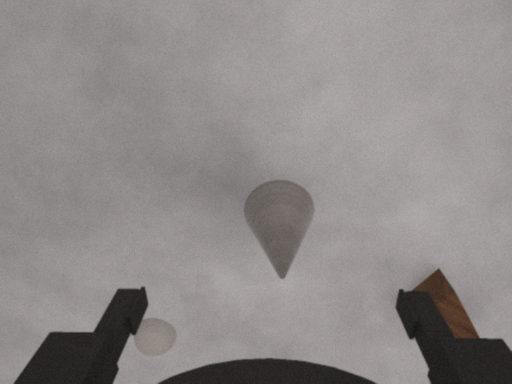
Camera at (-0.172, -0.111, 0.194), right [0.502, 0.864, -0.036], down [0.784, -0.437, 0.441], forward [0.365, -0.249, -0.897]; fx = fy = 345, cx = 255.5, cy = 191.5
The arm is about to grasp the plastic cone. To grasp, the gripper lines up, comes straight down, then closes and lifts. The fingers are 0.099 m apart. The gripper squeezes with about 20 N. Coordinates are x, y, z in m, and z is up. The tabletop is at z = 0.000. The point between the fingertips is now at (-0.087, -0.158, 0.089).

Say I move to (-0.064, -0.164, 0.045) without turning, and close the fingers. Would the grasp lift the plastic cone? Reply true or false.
false

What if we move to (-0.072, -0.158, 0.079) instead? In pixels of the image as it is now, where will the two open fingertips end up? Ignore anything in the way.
(176, 302) and (402, 304)

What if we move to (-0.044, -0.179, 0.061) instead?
(184, 326) and (371, 329)

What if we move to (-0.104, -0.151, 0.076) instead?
(145, 237) and (389, 238)

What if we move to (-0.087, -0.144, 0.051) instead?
(195, 229) and (399, 229)

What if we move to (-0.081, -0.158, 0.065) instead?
(171, 266) and (383, 268)

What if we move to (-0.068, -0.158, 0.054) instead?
(191, 271) and (387, 273)
